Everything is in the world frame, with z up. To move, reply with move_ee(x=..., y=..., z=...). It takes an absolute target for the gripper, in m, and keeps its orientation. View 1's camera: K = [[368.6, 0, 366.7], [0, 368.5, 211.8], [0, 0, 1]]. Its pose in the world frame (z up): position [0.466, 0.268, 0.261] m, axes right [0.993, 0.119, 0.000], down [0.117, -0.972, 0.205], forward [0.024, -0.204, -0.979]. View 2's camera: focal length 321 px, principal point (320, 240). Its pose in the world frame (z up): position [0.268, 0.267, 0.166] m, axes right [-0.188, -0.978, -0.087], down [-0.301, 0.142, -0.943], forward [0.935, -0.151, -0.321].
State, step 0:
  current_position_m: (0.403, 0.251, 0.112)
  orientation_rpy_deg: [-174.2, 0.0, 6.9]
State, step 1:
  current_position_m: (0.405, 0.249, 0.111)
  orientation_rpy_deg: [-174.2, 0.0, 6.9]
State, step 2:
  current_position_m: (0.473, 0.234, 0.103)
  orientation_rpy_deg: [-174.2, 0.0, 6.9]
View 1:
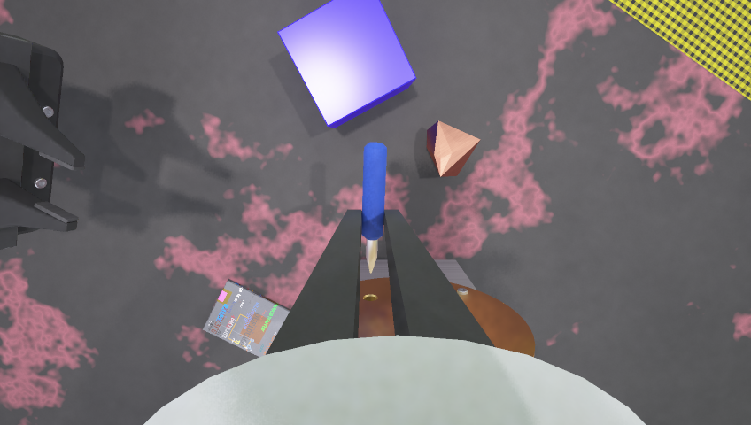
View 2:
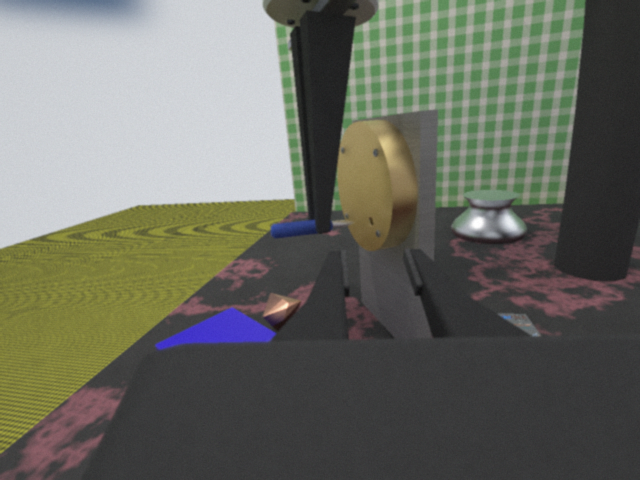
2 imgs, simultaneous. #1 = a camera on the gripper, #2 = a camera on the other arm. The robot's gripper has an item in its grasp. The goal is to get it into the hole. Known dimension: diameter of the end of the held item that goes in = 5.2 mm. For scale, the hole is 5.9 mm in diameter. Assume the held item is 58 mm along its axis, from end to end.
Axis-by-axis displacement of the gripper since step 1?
(0.068, -0.015, -0.008)
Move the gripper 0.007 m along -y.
move_ee(x=0.473, y=0.227, z=0.103)
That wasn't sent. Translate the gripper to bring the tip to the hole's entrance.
move_ee(x=0.474, y=0.221, z=0.101)
